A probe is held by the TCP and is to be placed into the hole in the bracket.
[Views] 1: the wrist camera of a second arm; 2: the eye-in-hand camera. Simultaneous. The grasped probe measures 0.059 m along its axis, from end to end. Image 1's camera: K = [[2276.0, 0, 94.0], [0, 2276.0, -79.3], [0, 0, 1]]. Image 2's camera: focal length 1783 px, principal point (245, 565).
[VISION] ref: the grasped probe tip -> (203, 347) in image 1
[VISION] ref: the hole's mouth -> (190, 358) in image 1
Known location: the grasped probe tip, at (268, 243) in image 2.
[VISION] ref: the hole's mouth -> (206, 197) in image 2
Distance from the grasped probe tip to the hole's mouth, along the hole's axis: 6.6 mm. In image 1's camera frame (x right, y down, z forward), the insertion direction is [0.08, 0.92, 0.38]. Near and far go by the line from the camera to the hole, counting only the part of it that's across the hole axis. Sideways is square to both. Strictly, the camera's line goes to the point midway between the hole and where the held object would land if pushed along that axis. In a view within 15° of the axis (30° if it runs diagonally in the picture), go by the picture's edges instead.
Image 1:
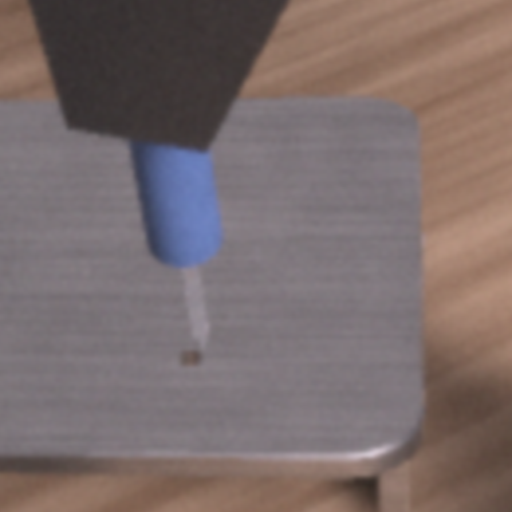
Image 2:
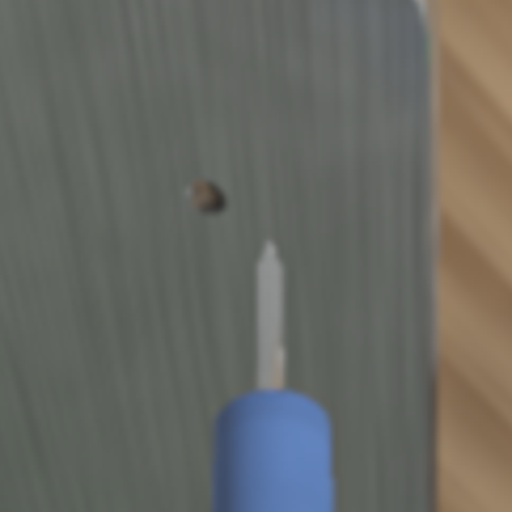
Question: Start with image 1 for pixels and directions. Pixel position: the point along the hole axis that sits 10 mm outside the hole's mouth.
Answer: (185, 284)
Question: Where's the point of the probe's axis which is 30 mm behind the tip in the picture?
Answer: (172, 168)
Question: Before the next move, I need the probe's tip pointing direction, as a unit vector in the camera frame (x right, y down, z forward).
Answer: [0.14, 0.74, 0.65]
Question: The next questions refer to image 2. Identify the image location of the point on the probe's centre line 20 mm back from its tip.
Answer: (271, 441)
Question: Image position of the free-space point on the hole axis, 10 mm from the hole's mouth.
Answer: (163, 279)
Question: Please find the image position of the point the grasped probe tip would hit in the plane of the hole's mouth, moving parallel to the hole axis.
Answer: (296, 188)
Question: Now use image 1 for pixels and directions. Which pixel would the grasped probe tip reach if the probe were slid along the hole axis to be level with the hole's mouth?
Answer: (206, 396)
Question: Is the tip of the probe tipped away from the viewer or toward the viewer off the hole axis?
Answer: away
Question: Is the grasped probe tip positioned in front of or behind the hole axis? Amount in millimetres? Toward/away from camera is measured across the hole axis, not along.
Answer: in front, 8.1 mm
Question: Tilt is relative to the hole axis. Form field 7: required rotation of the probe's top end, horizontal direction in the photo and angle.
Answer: Right, 4°
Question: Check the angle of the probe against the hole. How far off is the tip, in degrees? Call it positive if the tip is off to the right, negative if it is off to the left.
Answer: +4°
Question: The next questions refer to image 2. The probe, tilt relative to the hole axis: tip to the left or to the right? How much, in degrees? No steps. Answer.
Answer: left, 18 degrees
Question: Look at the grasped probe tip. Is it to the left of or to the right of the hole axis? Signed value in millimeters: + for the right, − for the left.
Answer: +6.0
